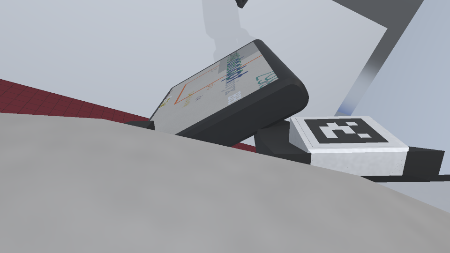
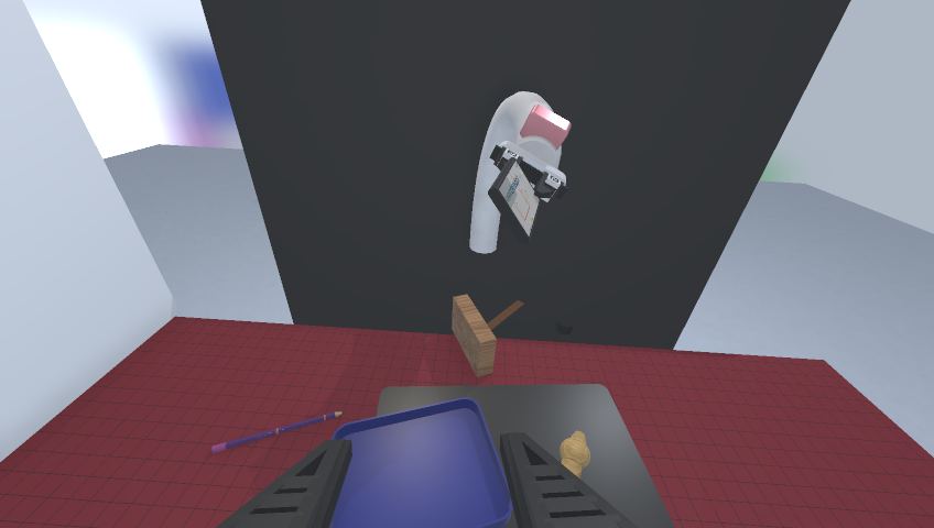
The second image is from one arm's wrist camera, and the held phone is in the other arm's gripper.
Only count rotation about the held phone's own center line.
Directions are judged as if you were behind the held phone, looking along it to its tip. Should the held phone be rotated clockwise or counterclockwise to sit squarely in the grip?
clockwise
